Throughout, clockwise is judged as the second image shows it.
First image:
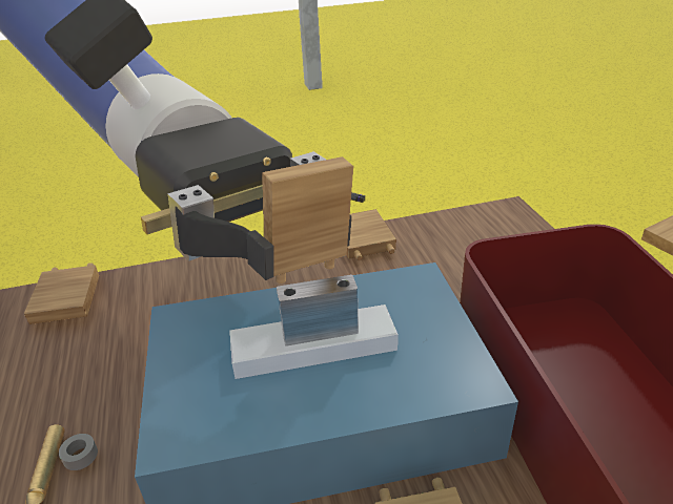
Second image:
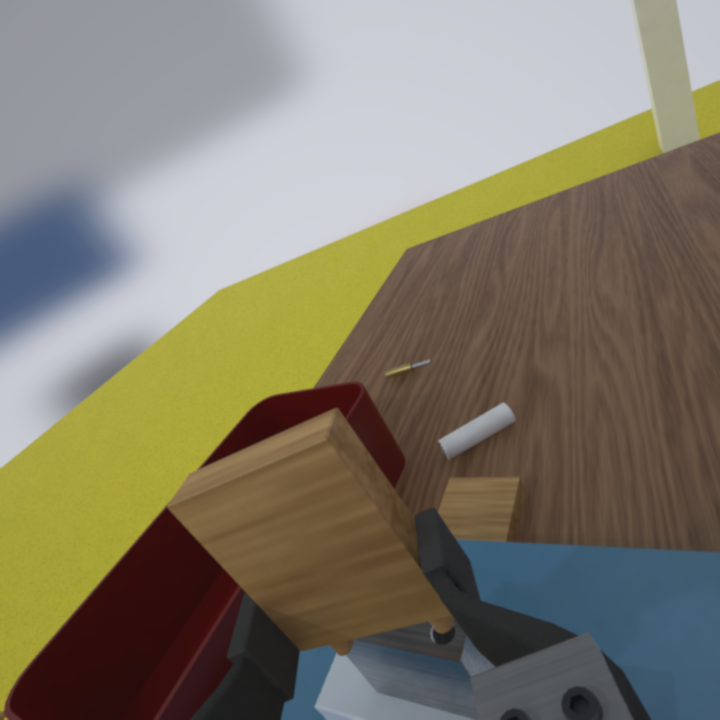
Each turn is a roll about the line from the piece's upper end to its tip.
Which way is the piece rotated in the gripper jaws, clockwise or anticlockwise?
Clockwise
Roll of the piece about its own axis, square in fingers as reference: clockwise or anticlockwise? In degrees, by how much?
Clockwise, 9.3°
